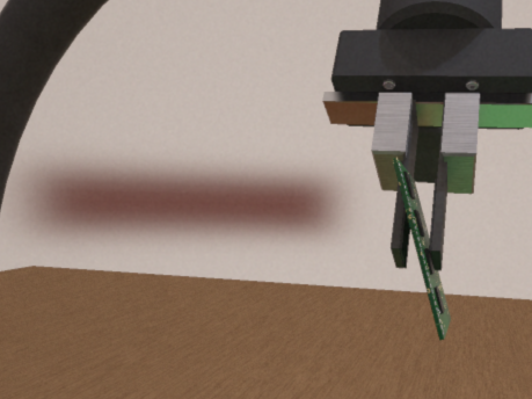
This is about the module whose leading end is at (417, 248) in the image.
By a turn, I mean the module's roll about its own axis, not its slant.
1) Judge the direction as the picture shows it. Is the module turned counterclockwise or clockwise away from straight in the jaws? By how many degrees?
counterclockwise, 18°
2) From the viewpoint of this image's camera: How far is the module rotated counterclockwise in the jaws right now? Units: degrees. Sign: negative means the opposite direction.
18
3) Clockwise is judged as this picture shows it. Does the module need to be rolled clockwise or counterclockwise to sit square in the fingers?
clockwise
